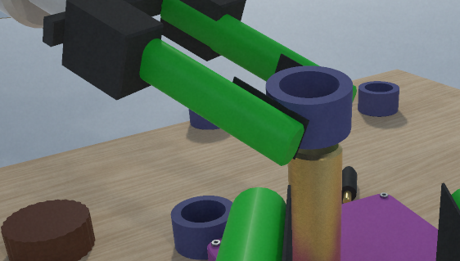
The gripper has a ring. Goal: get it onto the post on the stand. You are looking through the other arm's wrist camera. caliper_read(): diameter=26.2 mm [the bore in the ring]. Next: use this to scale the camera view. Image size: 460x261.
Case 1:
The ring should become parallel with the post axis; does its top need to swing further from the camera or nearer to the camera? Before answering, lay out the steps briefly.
If it were straight, the ring would be seen about 68° from end-on
It's seen about 60° from end-on
Its top leans 68 - 60 = 8° nearer to the camera, so its lower end points further from the camera
Answer: Further
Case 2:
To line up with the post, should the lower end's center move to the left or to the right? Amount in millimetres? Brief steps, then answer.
Lower end at [309, 127], post at [314, 145]
Gap along the axis ≈ 10.1 mm
Pushed straight on, it lands at [309, 147]
Its miss has a component of 5.2 px to the left
Scale that way ≈ 2.16 px/mm
Offset = 5.2 / 2.16 = 2.4 mm
Answer: Right, 2.4 mm
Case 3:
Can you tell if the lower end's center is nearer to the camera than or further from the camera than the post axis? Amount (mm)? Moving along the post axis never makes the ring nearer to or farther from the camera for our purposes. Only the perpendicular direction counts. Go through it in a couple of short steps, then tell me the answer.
Lower end at [309, 127], post at [314, 145]
Gap along the axis ≈ 10.1 mm
Pushed straight on, it lands at [309, 147]
Its miss has a component of 2.5 px nearer to the camera
Scale that way ≈ 0.88 px/mm
Offset = 2.5 / 0.88 = 2.8 mm
Answer: Nearer, 2.8 mm
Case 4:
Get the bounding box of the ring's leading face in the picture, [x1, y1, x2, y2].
[268, 107, 350, 149]
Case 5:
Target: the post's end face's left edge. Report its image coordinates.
[291, 145]
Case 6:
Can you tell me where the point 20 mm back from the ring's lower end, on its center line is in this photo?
[309, 87]
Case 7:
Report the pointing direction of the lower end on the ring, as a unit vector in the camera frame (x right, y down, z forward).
[0.01, 0.82, 0.57]
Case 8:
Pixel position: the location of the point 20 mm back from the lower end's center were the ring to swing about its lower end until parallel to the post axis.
[309, 85]
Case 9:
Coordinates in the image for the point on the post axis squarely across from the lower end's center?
[314, 125]
